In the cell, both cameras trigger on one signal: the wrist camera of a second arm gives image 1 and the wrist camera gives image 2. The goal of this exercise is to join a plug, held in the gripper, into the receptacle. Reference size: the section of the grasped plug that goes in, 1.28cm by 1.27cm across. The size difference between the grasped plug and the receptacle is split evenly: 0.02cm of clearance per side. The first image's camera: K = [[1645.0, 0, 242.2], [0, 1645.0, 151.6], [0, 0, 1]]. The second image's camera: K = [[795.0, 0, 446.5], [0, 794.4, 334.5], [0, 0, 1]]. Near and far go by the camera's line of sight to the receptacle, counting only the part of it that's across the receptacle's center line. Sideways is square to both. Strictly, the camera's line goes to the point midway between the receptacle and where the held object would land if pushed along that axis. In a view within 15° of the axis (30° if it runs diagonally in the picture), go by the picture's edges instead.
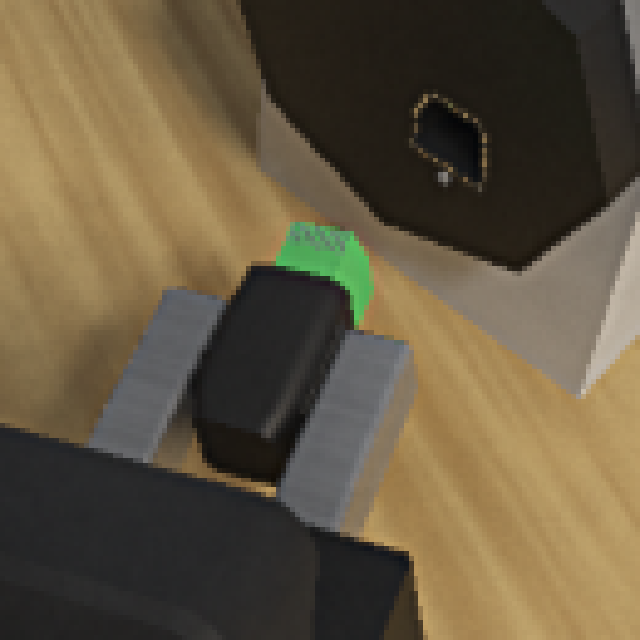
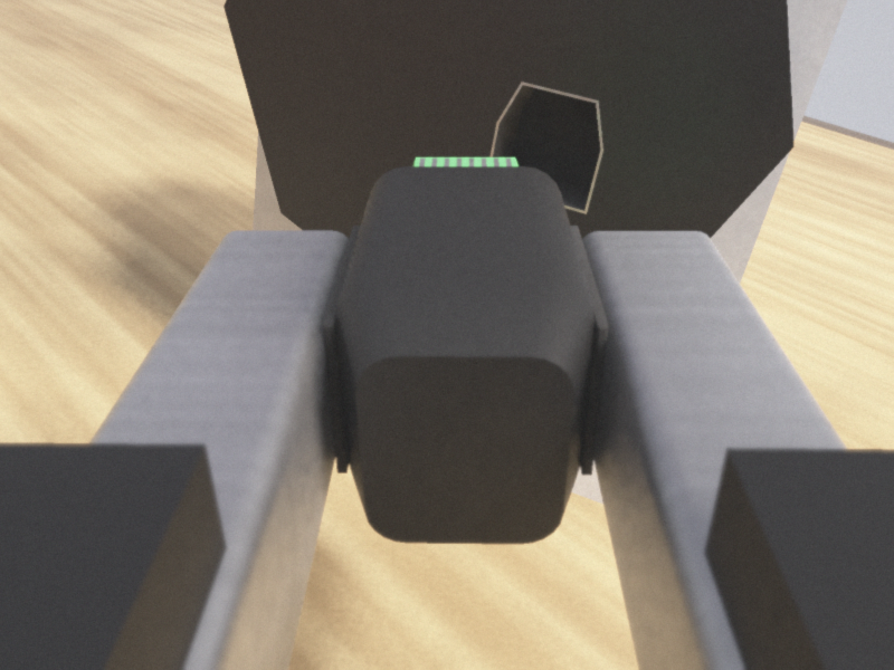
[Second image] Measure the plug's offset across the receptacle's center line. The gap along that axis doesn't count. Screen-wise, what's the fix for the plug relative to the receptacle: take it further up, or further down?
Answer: Take it further up on the screen.

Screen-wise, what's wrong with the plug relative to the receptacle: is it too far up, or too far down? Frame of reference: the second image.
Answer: It's too far down on the screen.

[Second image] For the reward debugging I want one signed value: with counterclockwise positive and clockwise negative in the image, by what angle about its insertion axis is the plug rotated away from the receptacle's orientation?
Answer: 10°

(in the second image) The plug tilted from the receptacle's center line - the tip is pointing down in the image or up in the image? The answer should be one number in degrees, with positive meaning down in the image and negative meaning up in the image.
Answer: -6

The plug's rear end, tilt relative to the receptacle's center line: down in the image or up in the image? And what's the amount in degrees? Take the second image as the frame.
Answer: 6° down

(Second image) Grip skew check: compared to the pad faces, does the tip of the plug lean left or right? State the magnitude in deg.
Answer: 0°
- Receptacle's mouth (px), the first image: (451, 138)
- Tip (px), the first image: (328, 253)
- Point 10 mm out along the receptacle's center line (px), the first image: (409, 175)
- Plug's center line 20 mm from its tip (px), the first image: (278, 363)
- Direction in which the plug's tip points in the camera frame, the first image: [0.38, -0.73, 0.58]
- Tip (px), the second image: (465, 222)
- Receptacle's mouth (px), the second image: (546, 146)
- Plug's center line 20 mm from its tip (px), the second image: (464, 327)
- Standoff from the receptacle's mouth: 28 mm
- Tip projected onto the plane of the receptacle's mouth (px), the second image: (543, 160)
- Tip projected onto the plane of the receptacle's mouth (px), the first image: (449, 146)

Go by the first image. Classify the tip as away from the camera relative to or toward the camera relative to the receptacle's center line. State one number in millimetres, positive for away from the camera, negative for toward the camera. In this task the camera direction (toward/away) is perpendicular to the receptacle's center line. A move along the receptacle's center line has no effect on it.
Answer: 2
